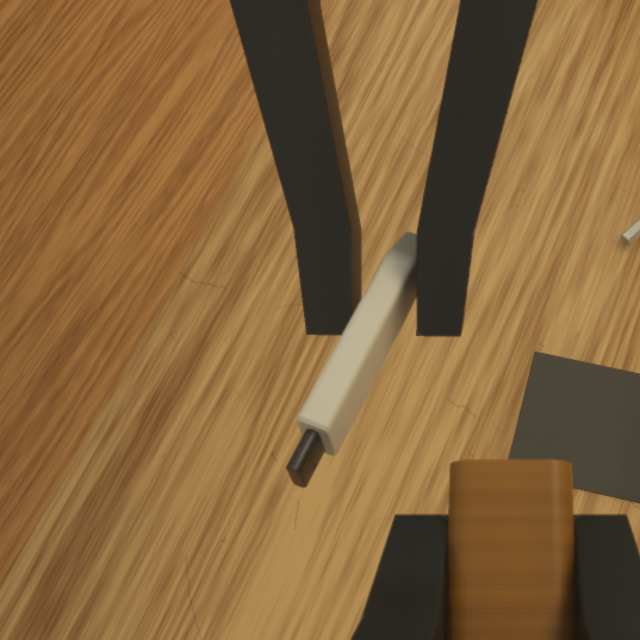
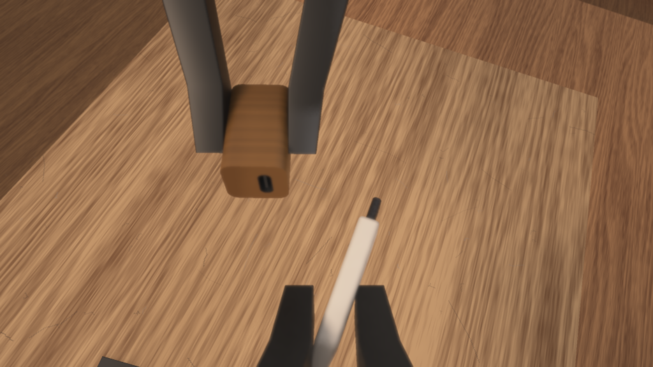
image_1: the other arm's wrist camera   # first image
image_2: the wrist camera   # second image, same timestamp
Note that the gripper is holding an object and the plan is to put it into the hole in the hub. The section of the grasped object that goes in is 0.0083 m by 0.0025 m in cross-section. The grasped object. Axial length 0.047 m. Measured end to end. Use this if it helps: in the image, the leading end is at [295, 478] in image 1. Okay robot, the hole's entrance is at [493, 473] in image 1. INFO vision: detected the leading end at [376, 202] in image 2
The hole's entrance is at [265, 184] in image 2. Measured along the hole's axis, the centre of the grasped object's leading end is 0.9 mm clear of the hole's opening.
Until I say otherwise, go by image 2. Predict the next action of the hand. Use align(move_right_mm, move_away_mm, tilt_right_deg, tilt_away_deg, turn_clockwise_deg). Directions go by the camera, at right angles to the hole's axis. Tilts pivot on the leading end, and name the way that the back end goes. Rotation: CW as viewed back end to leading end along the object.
align(-30.6, -8.2, 20, -9, 2)
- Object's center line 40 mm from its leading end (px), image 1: [401, 276]
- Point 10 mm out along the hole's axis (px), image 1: [493, 406]
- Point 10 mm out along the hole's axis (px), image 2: [262, 217]
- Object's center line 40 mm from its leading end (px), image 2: [327, 342]
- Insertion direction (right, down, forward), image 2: [0.00, -0.87, 0.50]
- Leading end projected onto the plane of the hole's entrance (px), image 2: [376, 199]
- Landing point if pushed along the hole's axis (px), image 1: [295, 484]
